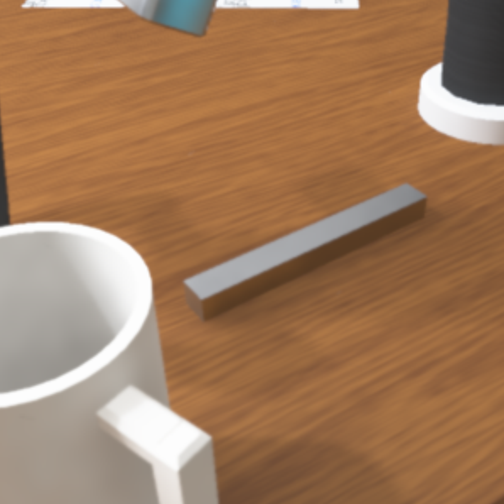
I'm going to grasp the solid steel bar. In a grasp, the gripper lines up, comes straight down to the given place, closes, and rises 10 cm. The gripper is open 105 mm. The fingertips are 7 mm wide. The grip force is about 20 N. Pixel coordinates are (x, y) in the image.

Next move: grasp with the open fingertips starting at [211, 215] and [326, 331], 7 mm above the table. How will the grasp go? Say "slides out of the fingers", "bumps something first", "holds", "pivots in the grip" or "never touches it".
holds
